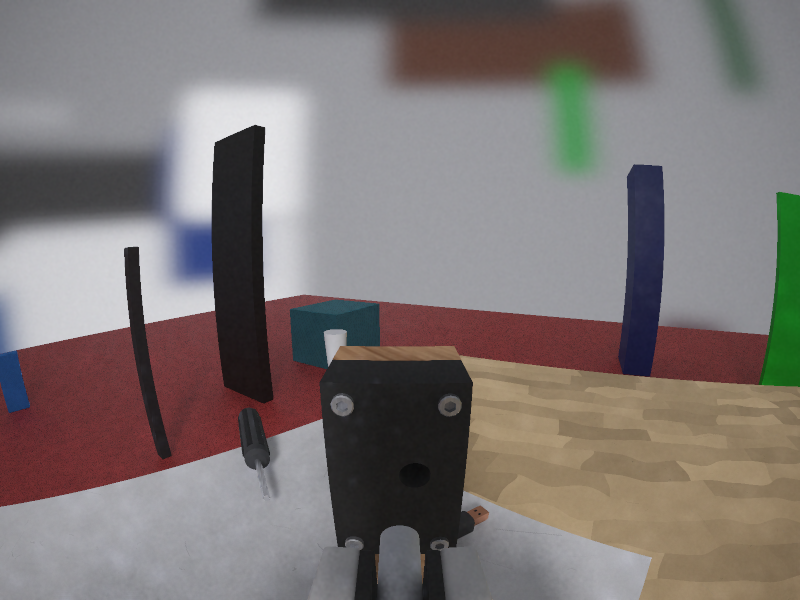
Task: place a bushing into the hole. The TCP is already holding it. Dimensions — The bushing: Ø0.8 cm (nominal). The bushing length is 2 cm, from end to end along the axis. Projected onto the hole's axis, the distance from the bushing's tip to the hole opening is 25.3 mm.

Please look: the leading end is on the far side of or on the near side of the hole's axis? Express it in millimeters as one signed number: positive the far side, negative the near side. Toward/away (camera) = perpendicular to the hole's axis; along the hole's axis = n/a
-2
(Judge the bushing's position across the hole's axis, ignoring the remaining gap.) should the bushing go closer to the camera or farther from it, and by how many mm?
farther from the camera, 2 mm
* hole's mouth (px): (414,475)
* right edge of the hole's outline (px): (430,474)
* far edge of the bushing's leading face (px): (400,550)
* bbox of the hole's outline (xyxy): [399, 463, 430, 487]
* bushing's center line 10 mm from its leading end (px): (399,574)
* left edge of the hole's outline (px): (399,476)
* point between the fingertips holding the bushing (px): (400,584)
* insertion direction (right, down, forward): [0.00, -0.15, 0.99]
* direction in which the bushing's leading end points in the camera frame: [0.00, -0.15, 0.99]
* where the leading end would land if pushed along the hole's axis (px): (399,470)
